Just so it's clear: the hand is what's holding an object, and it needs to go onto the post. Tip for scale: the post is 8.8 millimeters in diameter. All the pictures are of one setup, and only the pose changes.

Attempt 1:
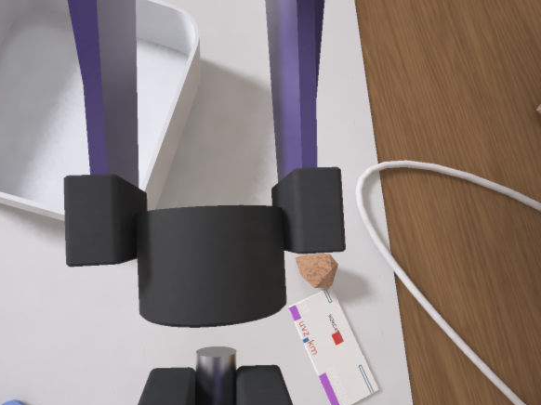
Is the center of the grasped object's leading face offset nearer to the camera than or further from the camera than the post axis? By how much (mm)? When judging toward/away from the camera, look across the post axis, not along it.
Further, 2 mm
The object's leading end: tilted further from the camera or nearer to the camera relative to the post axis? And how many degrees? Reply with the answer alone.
Further, 6 degrees
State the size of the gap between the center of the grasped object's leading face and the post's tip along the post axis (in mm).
9 mm

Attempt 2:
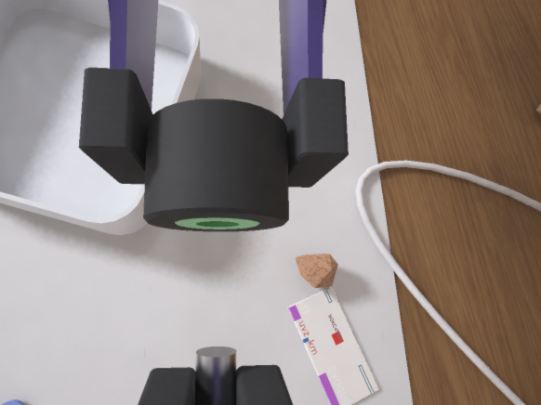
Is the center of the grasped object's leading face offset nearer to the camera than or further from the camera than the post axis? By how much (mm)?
0 mm
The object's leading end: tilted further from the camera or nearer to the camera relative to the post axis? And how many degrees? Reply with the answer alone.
0 degrees
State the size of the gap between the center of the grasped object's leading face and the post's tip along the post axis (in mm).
28 mm
